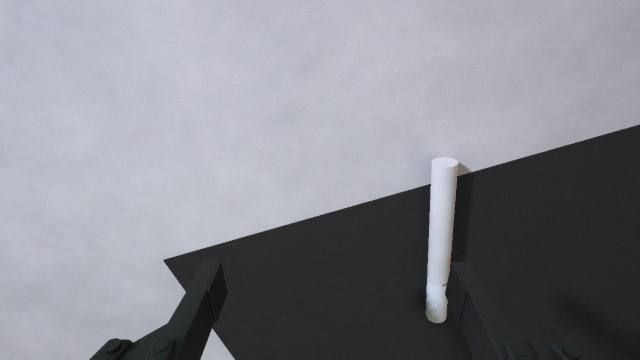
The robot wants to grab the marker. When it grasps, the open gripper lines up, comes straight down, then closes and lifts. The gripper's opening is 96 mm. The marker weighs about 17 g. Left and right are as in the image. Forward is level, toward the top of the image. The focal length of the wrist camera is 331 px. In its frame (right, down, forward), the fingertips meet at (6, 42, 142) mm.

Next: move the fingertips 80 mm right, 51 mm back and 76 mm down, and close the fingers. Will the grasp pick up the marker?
No

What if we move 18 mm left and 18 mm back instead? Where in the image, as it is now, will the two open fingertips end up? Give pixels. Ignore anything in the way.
(191, 305) and (400, 307)

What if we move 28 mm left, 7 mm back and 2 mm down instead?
(165, 285) and (379, 286)

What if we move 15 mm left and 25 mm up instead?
(165, 326) and (428, 328)

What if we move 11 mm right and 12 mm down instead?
(255, 259) and (463, 259)
